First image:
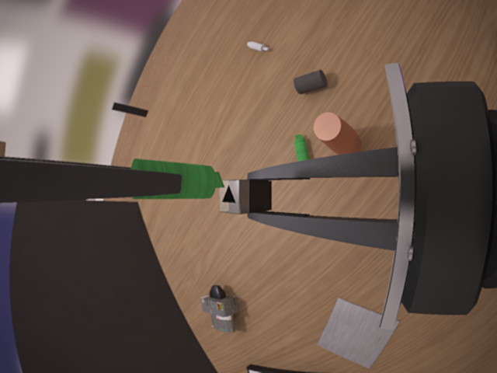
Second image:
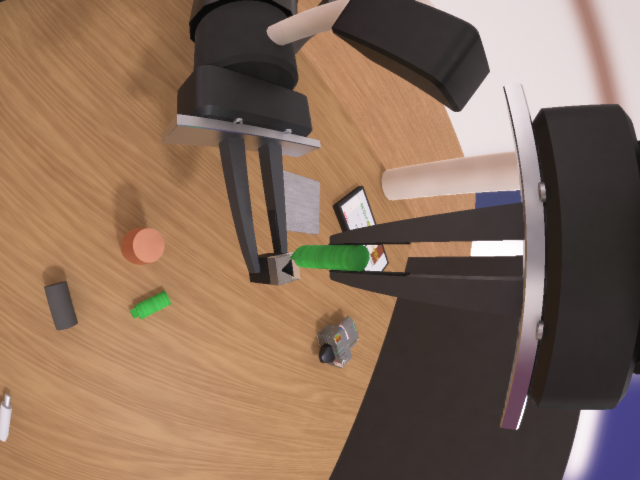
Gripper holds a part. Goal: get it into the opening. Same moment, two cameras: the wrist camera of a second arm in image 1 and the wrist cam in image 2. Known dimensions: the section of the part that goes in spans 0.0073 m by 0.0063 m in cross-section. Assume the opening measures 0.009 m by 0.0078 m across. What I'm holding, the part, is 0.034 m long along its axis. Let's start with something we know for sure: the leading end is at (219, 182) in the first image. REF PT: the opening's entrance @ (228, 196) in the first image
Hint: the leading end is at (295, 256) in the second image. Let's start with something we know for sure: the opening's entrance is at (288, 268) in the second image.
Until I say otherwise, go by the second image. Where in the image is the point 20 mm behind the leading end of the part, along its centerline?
(330, 257)

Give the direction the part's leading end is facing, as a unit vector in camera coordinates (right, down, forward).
[-0.76, 0.01, 0.65]

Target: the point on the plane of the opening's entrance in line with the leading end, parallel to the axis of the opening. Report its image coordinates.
(278, 256)

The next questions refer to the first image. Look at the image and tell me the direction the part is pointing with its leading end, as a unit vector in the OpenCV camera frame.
[0.68, 0.02, 0.73]

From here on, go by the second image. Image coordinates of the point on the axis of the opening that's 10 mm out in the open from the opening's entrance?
(303, 269)

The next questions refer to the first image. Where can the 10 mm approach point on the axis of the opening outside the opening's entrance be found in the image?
(211, 197)

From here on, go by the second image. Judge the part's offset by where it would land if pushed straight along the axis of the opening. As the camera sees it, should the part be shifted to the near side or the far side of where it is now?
the far side

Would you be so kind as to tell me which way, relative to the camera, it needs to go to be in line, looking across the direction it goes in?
Away from the camera

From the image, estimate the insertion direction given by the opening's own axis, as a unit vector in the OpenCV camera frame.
[-0.77, 0.04, 0.64]

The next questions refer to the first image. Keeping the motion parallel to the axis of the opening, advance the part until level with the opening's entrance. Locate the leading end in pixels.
(240, 182)

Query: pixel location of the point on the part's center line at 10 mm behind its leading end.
(198, 181)
